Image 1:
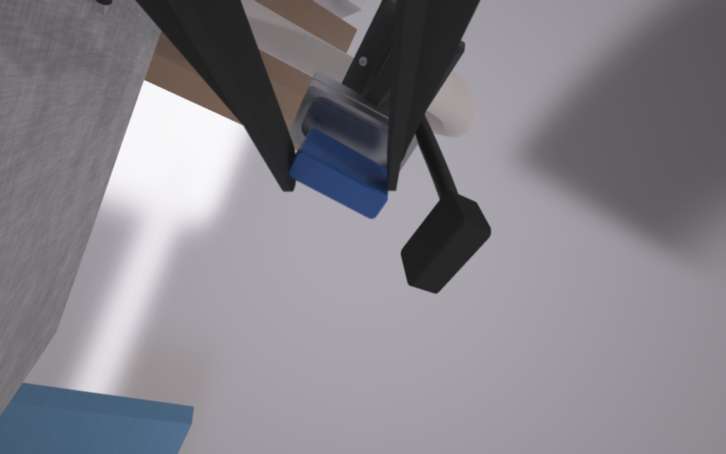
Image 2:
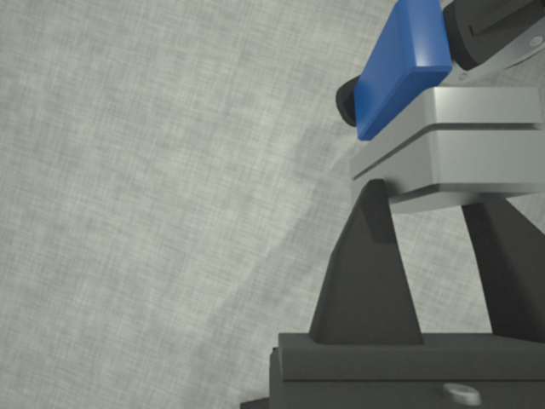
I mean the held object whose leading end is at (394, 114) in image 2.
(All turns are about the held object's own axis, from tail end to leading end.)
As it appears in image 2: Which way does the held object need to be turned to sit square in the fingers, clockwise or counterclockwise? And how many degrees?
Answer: Clockwise, 30 degrees
